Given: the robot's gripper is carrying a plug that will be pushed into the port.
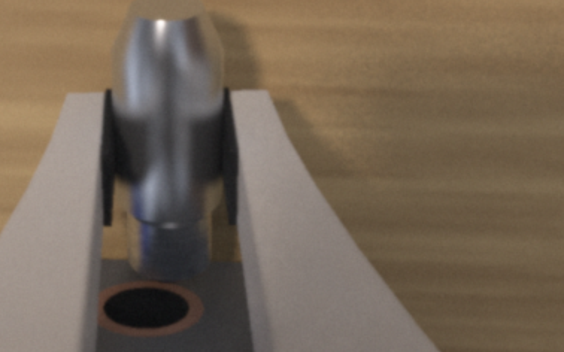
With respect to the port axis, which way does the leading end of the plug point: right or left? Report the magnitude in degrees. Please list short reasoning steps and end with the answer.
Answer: Leading end at (169, 265)
30 mm back along its center line: (167, 103)
If it were straight, that would be at (169, 89)
The difference has a component of 2.5 px left
At about 6.41 px/mm, that's 2.5 / 6.41 = 0.4 mm
Its rear end leans asin(0.4 / 30) = 1° that way, so its leading end points right
=> 1 degree right
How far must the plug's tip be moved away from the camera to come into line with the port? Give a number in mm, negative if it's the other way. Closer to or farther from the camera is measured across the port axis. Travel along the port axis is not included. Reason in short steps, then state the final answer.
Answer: Leading end at (169, 265), port at (146, 307)
Gap along the axis ≈ 5.6 mm
Pushed straight in, it lands at (169, 296)
Its miss has a component of 11.0 px away from the camera
Scale that way ≈ 2.94 px/mm
Offset = 11.0 / 2.94 = 3.7 mm
=> -3.7
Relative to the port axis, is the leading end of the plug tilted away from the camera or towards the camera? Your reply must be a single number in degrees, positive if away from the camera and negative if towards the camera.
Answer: 11
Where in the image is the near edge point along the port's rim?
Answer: (145, 329)
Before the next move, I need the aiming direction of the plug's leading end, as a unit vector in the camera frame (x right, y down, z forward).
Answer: [0.02, 0.93, 0.38]
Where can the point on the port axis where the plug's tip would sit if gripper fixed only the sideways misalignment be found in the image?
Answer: (146, 275)
